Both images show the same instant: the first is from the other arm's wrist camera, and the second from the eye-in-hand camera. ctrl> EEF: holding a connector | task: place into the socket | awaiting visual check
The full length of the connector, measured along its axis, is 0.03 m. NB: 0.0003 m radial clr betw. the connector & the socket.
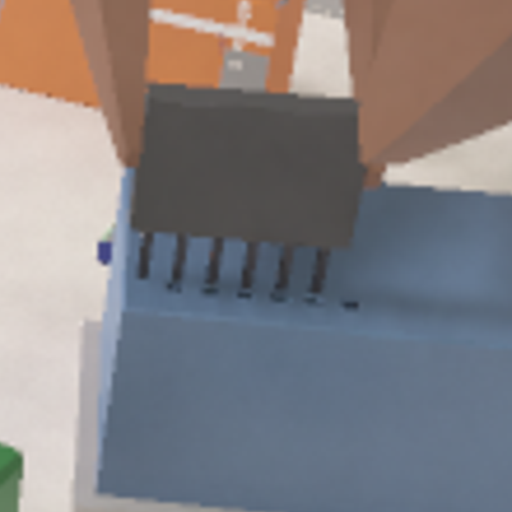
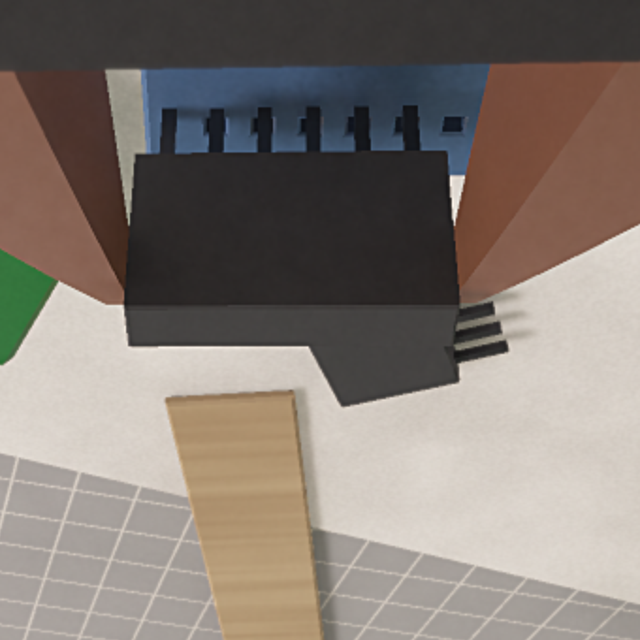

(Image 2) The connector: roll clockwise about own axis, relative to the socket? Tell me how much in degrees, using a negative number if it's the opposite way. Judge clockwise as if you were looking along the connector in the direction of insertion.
-1
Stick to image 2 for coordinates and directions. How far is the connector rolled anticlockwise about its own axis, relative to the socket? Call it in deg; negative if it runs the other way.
+1
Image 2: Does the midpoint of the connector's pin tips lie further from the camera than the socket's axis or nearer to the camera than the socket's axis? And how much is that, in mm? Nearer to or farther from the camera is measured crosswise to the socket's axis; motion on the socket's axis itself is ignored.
2.4 mm nearer
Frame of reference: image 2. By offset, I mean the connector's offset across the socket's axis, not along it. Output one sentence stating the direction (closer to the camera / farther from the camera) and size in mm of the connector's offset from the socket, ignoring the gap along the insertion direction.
The connector is 2.4 mm closer to the camera.
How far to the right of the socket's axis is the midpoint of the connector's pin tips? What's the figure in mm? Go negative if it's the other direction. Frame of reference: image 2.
-4.8
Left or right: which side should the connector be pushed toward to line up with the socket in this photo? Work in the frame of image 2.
right
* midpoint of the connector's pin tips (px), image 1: (228, 284)
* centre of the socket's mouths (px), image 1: (262, 295)
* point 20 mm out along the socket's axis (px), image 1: (285, 172)
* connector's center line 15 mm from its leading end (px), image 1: (244, 193)
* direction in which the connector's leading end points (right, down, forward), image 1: [-0.04, 0.82, 0.57]
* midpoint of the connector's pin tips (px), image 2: (288, 112)
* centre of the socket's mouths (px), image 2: (333, 126)
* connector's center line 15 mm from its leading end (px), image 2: (289, 216)
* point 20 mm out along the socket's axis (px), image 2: (337, 267)
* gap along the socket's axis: 0.2 mm
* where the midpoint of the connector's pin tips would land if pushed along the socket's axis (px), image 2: (288, 111)
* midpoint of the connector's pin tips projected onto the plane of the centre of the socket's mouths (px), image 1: (228, 285)
